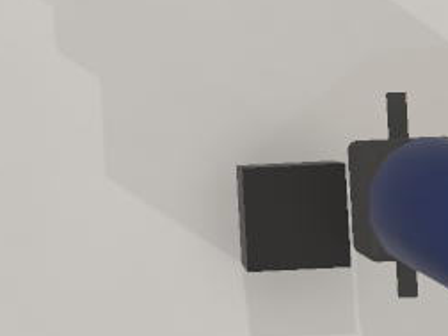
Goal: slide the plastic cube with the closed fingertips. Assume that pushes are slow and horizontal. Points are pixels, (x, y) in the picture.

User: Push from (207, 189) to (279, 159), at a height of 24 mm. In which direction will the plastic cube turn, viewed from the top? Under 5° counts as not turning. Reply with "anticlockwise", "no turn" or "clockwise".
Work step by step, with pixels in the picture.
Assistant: In the picture, it goes mostly right.
The center of mass is at (291, 214).
The push's line passes above the center of mass.
Pushing right, above the center of mass, turns it clockwise.
Answer: clockwise
